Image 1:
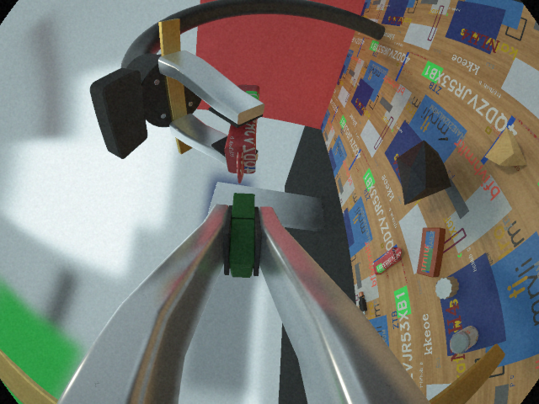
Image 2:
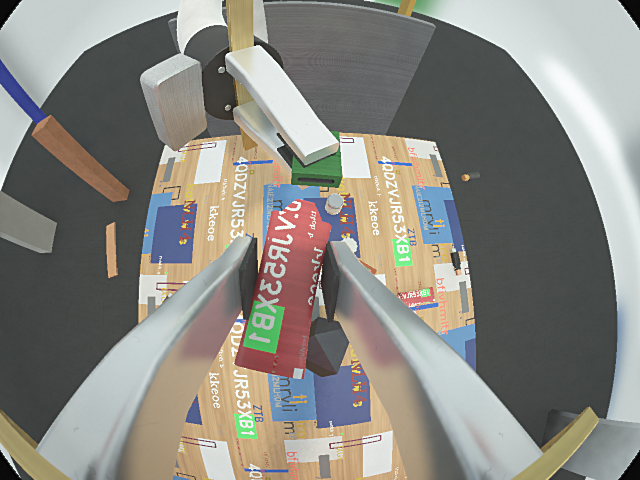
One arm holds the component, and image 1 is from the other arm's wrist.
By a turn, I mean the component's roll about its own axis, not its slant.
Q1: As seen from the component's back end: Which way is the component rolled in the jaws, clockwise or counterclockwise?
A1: clockwise

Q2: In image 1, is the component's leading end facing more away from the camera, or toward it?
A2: toward
